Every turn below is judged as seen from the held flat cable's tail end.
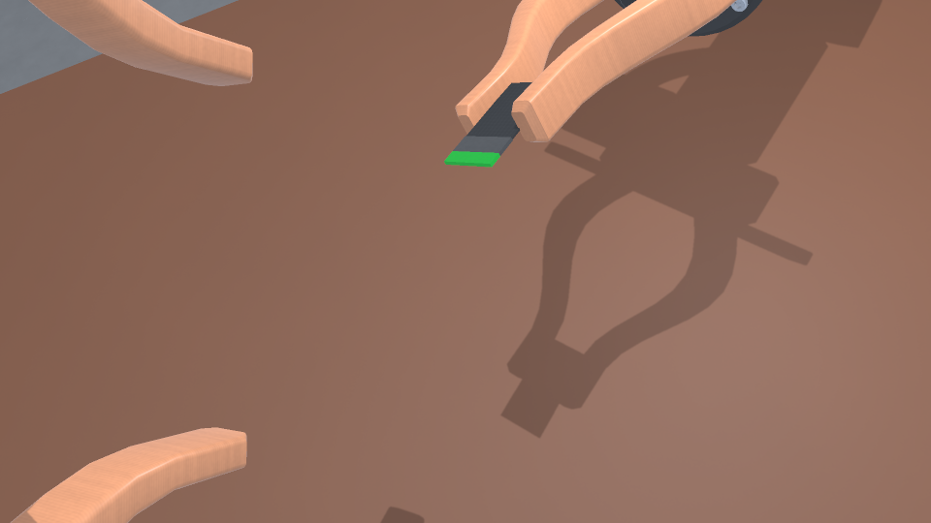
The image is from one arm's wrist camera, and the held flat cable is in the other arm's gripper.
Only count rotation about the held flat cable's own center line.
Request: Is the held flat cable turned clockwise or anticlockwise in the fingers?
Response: Anticlockwise
